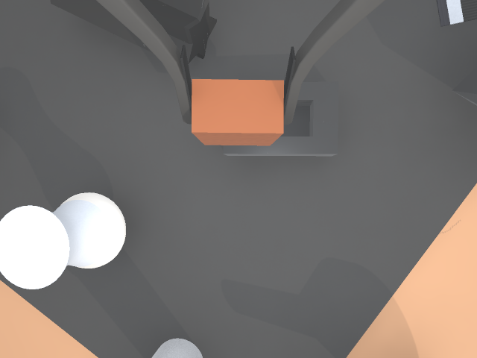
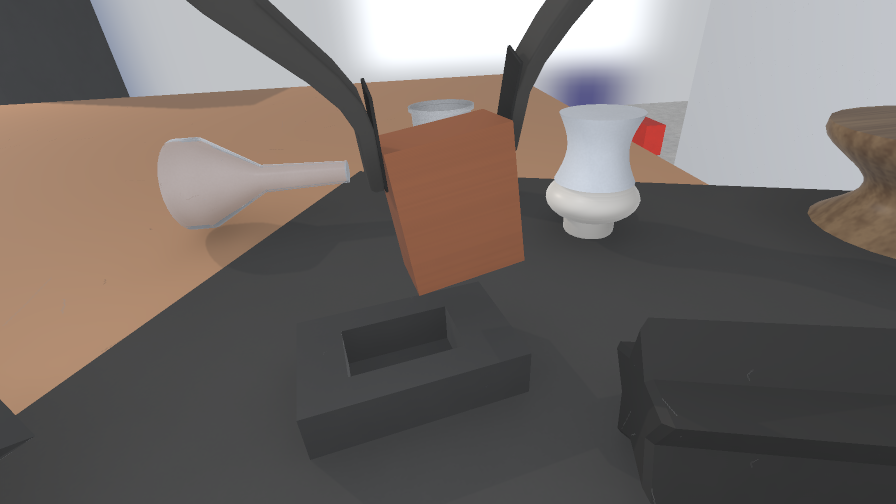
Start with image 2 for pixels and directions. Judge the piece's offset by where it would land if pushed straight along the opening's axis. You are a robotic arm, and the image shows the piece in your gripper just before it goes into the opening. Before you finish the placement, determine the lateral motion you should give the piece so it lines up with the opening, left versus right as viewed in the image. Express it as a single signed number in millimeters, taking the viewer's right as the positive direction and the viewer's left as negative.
-17 mm
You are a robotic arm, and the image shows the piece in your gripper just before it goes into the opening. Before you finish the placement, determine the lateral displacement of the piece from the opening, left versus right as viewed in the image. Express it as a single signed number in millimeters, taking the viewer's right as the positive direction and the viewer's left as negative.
+17 mm
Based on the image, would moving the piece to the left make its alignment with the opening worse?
No
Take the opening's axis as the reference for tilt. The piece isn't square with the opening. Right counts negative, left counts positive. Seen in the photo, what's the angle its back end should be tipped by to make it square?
-6.7°
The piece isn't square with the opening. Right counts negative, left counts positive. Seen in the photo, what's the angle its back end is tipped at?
6.7°
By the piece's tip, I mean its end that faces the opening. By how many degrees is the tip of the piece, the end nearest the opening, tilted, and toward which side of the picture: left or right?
6.7° to the right
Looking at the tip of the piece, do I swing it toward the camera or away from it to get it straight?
Toward
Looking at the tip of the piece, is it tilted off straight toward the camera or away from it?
Away
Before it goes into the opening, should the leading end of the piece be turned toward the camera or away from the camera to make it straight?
toward
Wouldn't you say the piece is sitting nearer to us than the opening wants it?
No
